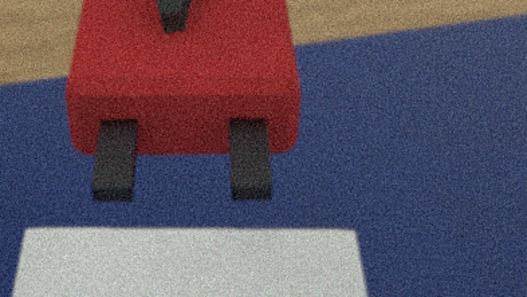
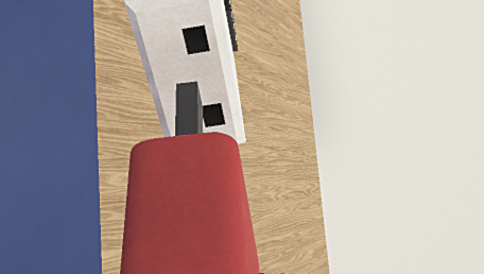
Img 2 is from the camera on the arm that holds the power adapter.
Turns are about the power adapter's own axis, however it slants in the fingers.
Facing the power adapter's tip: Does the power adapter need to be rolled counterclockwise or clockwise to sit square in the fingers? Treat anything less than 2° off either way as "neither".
Counterclockwise
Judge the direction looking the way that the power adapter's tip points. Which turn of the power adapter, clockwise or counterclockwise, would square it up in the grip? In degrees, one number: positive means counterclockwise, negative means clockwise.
-8
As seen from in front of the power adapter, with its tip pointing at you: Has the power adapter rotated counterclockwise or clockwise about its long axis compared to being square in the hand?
Clockwise
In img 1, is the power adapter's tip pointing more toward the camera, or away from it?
Toward
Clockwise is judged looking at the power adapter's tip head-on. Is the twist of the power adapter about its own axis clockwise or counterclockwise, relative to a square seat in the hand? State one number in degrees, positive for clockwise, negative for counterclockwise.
8
